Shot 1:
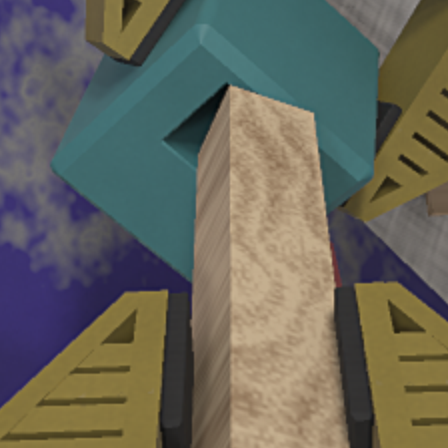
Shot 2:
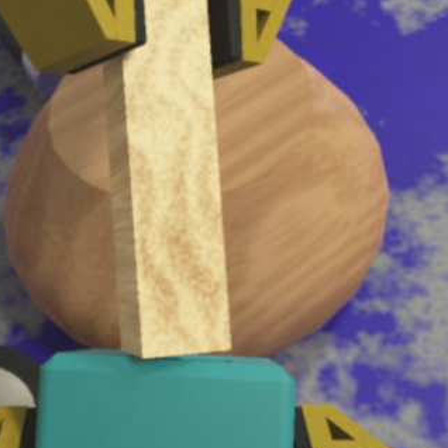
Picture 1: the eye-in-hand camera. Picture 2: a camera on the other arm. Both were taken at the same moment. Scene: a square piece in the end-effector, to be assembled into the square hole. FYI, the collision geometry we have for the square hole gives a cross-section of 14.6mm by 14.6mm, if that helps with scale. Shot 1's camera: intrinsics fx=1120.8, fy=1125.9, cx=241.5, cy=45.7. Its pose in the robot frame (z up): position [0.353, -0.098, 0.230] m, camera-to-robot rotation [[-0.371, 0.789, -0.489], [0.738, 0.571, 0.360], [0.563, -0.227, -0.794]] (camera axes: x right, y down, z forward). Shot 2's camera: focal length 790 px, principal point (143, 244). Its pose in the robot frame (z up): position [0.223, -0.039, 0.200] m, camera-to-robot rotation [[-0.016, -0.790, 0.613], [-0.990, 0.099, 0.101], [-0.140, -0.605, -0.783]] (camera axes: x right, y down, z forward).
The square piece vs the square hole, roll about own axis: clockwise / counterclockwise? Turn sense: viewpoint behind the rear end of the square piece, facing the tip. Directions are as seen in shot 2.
Counterclockwise
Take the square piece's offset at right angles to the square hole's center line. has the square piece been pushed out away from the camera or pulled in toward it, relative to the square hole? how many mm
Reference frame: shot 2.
pulled in toward the camera, 4.7 mm
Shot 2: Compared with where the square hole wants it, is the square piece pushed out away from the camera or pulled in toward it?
Pulled in
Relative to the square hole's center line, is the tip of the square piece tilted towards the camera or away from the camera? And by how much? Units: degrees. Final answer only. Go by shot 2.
Away, 5°
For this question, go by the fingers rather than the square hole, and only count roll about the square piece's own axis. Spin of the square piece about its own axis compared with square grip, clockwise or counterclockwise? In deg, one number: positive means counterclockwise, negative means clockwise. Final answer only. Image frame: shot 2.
-24
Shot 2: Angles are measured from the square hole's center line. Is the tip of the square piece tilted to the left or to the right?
The tip is tilted to the right.
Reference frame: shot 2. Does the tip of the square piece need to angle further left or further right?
Further left
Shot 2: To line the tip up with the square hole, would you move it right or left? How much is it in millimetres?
Right, 1.3 mm
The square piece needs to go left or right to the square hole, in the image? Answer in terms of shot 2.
Right
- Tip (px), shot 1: (255, 134)
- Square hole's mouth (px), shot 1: (229, 144)
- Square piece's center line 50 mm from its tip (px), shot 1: (265, 393)
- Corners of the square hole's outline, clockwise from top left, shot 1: (162, 141), (226, 84), (298, 146), (233, 200)
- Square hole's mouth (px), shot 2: (182, 357)
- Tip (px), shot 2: (174, 350)
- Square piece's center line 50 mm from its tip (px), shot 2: (151, 18)
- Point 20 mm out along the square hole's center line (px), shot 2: (188, 229)
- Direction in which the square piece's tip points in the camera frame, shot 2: [0.07, 1.00, -0.03]
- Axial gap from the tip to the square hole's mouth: 1.3 mm
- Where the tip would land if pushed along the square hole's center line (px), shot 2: (173, 358)
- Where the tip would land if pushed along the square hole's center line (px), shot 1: (256, 130)
